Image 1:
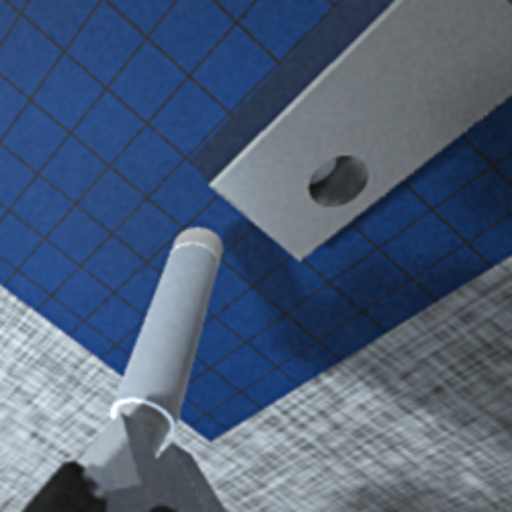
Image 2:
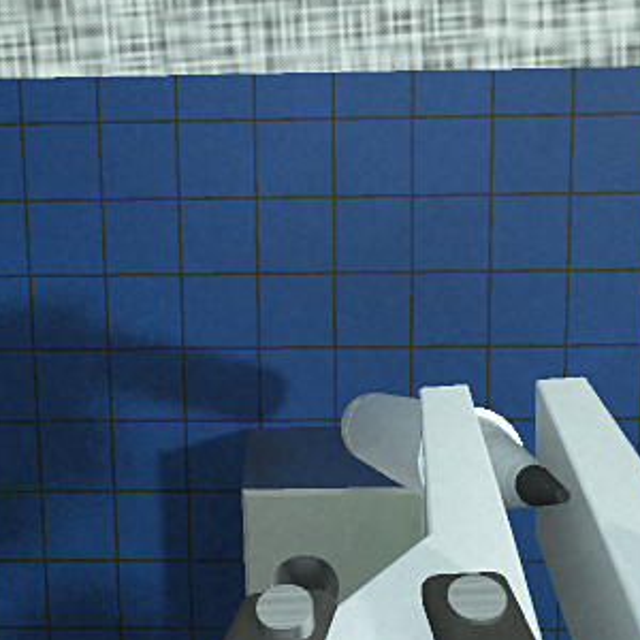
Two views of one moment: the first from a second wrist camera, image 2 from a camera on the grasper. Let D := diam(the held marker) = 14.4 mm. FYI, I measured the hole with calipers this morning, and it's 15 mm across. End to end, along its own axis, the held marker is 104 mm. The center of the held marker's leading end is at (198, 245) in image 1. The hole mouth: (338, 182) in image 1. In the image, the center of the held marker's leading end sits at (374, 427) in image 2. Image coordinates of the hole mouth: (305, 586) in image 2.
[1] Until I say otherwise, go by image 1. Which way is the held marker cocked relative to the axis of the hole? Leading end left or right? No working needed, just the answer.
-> Right
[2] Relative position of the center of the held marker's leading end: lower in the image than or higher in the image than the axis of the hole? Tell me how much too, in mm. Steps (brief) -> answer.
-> Leading end at (198, 245), hole at (338, 182)
Gap along the axis ≈ 2.2 mm
Pushed straight in, it lands at (197, 243)
Its miss has a component of 71.7 px down in the image
Scale that way ≈ 3.29 px/mm
Offset = 71.7 / 3.29 = 21.8 mm
=> 21.8 mm lower
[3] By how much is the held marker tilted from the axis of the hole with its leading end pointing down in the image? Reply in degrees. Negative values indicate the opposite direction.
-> -12
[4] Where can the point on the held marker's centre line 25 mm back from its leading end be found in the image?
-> (183, 293)
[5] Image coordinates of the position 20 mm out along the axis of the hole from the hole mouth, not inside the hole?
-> (368, 204)
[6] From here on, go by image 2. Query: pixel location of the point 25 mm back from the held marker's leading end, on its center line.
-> (398, 436)
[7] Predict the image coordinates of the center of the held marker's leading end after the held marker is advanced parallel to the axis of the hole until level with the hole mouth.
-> (373, 423)
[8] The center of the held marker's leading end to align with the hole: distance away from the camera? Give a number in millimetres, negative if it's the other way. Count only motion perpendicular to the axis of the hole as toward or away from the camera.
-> 35.8
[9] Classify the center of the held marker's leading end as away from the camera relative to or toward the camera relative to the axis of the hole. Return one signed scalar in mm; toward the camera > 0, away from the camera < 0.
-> 35.8
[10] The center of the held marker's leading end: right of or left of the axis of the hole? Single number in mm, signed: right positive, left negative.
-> 18.6
